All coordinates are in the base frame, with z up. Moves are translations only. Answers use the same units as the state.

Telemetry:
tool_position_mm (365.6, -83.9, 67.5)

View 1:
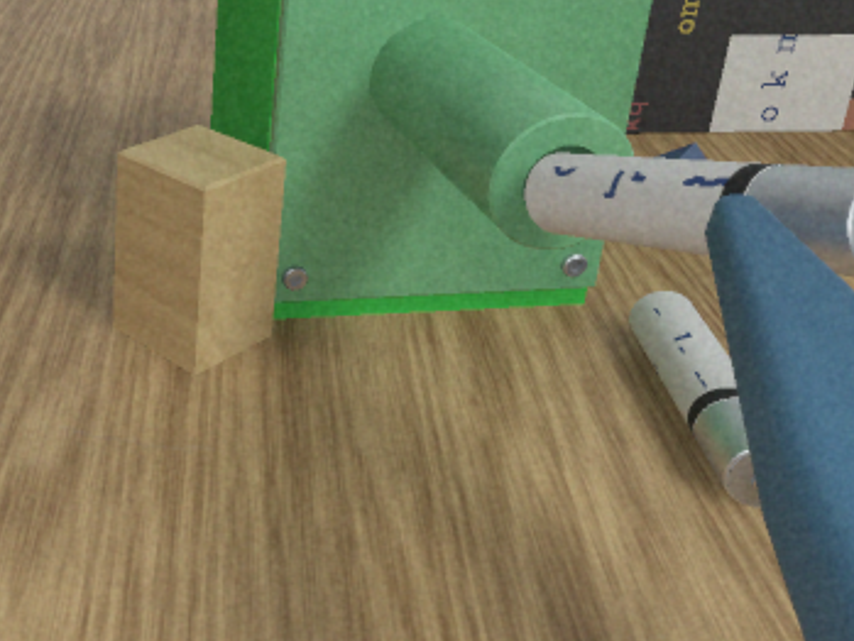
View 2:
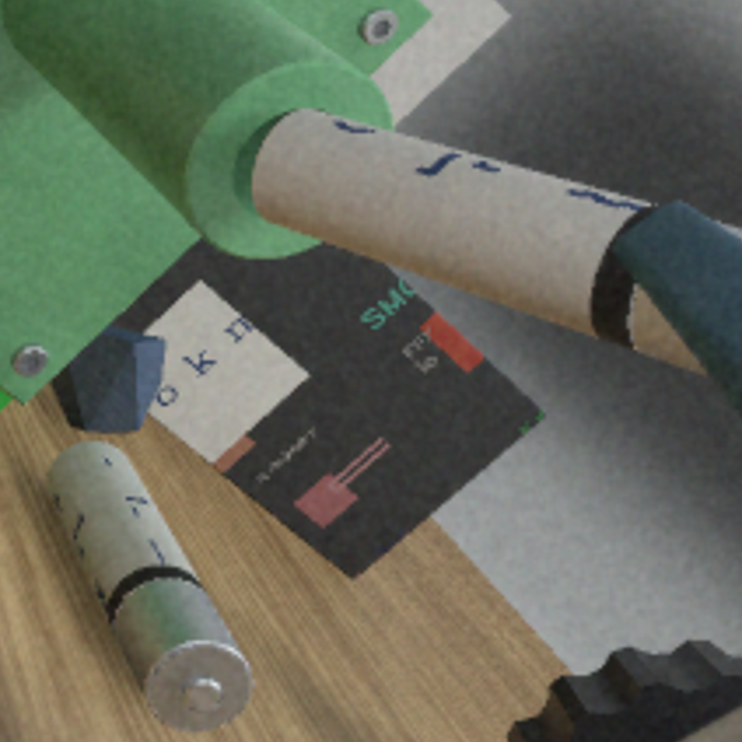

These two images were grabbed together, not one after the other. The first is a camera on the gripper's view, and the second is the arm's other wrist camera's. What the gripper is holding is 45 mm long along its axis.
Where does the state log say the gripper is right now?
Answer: (365.6, -83.9, 67.5)
